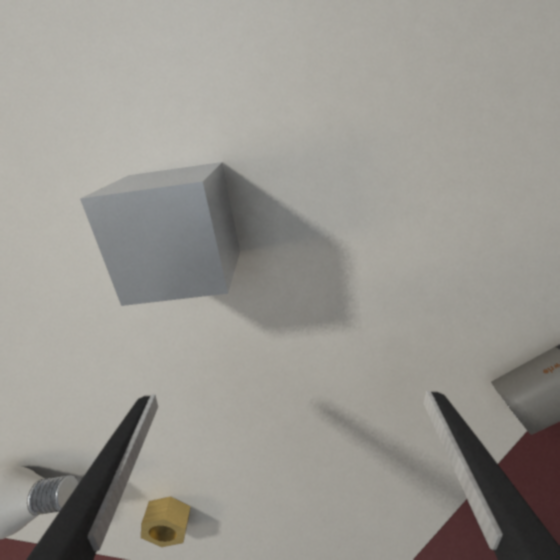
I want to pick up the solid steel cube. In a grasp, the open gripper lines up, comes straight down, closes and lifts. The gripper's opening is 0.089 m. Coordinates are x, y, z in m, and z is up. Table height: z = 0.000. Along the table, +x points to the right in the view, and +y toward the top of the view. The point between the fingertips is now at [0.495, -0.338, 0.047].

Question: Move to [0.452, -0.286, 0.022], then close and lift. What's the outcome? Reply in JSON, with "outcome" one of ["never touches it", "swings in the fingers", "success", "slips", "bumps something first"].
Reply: {"outcome": "success"}
